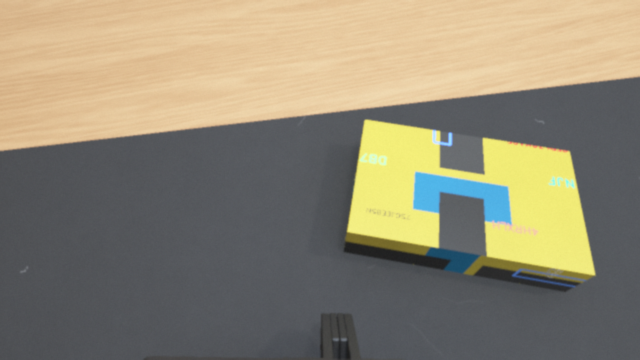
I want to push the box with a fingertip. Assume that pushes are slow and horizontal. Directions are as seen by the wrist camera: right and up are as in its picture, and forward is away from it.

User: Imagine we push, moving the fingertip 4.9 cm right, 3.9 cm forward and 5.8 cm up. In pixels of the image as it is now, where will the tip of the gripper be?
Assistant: (438, 172)

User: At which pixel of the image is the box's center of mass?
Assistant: (459, 200)

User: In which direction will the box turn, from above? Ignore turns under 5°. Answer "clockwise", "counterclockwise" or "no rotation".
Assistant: clockwise
